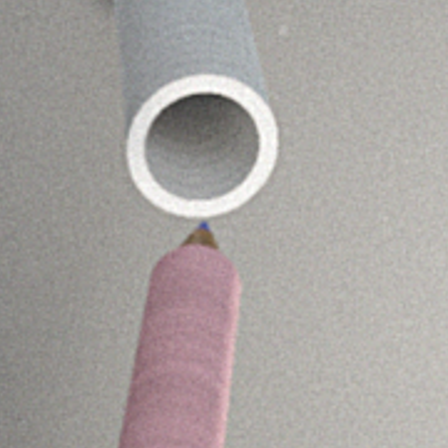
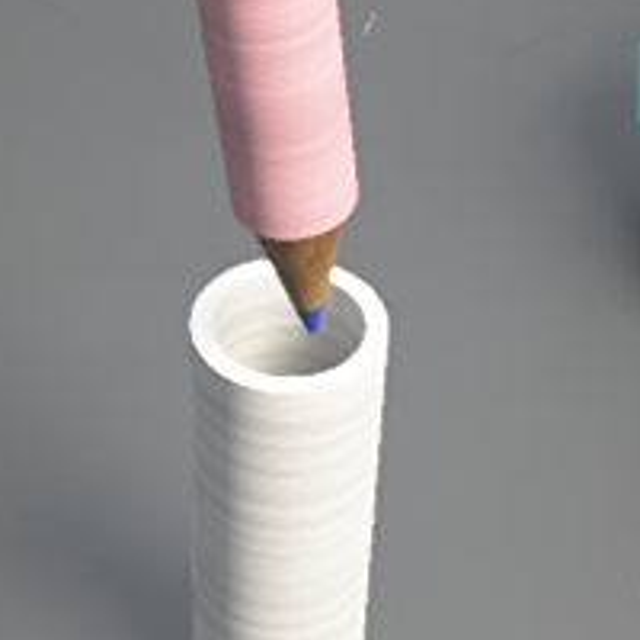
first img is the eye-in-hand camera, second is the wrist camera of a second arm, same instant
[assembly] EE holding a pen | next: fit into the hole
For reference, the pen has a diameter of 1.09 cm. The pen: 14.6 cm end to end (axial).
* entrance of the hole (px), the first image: [202, 147]
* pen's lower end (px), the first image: [203, 225]
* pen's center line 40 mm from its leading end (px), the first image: [178, 391]
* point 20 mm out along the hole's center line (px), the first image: [213, 220]
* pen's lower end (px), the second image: [312, 329]
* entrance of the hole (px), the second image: [289, 323]
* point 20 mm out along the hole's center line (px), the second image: [295, 157]
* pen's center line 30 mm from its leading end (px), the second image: [275, 65]
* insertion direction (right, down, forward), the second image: [-0.05, 0.70, 0.71]
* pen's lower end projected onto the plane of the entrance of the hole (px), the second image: [310, 378]
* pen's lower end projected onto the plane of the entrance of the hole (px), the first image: [200, 203]
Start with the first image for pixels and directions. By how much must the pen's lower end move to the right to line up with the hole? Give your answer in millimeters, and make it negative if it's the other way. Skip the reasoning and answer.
1.3
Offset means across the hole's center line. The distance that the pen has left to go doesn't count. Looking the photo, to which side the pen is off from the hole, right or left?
Left
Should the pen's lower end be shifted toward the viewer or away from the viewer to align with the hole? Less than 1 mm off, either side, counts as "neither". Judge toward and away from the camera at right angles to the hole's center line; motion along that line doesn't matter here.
toward
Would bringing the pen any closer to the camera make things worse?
No
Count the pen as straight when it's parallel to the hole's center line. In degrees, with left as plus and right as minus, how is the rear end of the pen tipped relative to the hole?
+8°
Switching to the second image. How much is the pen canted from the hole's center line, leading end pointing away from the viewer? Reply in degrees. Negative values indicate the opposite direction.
2
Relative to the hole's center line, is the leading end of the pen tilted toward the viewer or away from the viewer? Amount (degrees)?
away, 2°
